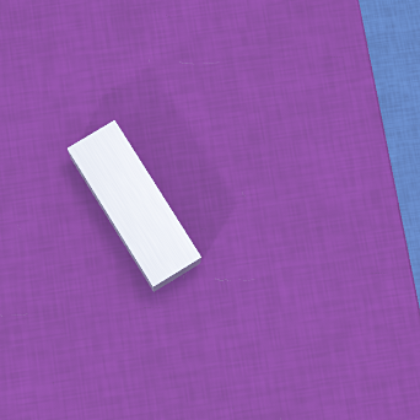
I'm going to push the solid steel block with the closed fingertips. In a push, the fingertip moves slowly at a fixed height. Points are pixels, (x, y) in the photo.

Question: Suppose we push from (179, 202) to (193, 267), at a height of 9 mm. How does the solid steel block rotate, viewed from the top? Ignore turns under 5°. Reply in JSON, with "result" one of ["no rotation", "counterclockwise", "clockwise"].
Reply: {"result": "clockwise"}
